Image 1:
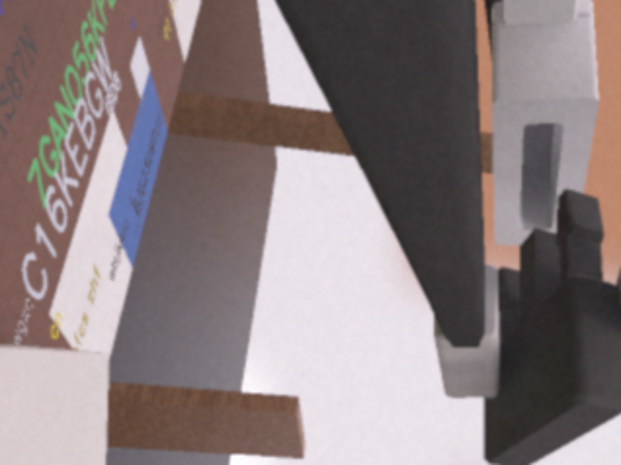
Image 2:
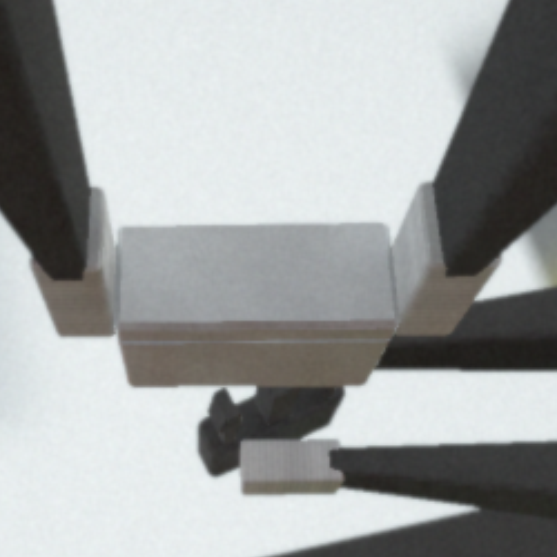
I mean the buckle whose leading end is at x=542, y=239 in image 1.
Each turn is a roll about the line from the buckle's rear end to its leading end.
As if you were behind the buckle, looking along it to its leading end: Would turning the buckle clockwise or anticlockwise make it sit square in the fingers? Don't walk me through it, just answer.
anticlockwise
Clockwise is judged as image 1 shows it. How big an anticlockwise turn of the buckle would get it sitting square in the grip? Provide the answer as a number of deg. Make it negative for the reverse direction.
25.5
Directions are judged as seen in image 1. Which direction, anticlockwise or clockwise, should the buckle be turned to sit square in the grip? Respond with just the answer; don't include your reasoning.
anticlockwise
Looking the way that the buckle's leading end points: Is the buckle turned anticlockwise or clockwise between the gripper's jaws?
clockwise
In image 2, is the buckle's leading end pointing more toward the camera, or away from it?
toward
